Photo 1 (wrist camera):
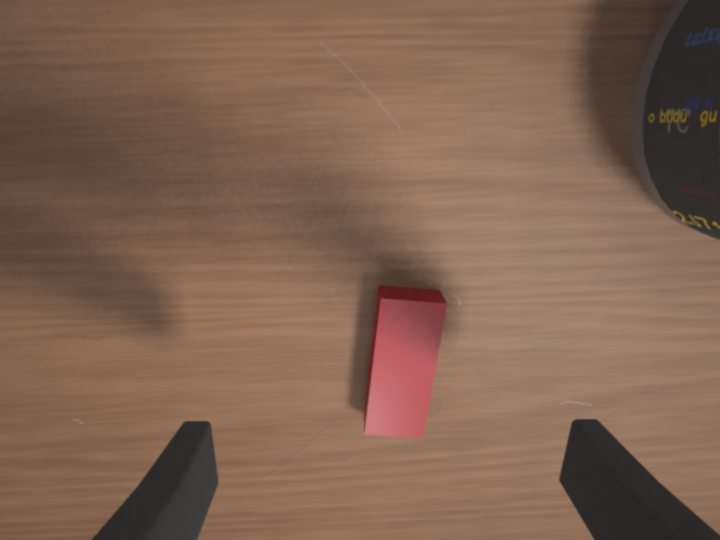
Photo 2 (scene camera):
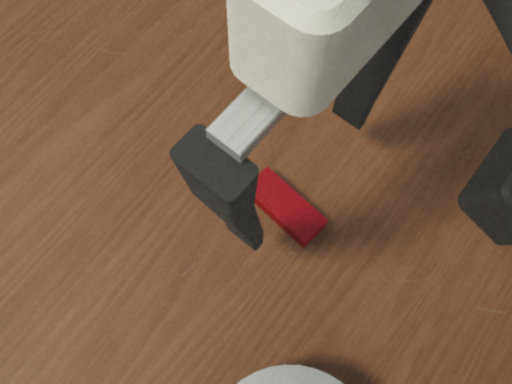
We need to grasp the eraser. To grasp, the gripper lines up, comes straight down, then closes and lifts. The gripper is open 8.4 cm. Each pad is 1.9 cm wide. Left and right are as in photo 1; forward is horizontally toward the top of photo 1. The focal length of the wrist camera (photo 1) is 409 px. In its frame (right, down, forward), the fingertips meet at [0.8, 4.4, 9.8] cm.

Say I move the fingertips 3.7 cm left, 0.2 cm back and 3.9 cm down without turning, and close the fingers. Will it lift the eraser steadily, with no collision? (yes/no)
no
